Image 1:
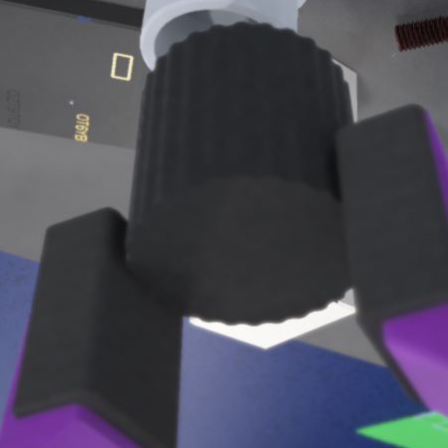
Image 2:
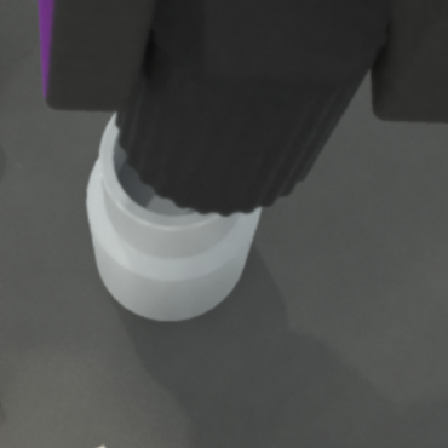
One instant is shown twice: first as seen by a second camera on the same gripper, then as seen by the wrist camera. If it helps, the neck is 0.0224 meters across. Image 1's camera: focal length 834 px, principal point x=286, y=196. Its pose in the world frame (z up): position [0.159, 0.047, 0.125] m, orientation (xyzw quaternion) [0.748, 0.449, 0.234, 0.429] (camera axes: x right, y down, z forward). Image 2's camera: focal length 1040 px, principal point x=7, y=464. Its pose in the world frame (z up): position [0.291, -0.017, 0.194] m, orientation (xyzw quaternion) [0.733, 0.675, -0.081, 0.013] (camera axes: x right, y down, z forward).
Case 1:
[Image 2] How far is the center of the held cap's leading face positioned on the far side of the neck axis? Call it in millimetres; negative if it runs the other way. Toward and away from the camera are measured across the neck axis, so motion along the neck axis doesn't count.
1
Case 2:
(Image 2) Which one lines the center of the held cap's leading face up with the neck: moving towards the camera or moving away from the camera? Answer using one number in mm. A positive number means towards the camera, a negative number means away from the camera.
1
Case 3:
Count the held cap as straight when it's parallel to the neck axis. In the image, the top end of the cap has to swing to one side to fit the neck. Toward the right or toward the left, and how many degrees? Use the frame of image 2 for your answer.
Toward the left, 7°
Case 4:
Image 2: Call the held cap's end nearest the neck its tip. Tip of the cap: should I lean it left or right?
Right.
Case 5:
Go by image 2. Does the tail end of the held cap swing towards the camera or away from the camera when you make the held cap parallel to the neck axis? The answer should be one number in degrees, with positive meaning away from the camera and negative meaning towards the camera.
-8
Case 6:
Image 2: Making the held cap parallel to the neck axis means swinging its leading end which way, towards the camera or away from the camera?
away
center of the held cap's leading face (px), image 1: x=246, y=106
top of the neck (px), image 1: x=218, y=54
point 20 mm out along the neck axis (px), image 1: x=206, y=171
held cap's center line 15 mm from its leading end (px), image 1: x=248, y=189
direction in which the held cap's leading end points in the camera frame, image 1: [-0.04, -0.75, 0.67]
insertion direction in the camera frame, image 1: [0.03, -0.85, 0.52]
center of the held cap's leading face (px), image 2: x=218, y=120
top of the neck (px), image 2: x=176, y=154
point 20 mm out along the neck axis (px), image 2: x=179, y=93
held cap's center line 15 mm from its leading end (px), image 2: x=244, y=52
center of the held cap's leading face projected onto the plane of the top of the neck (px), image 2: x=213, y=152
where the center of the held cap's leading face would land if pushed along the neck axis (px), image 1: x=251, y=45
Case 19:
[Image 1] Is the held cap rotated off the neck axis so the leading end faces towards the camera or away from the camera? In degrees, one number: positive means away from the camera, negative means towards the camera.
11
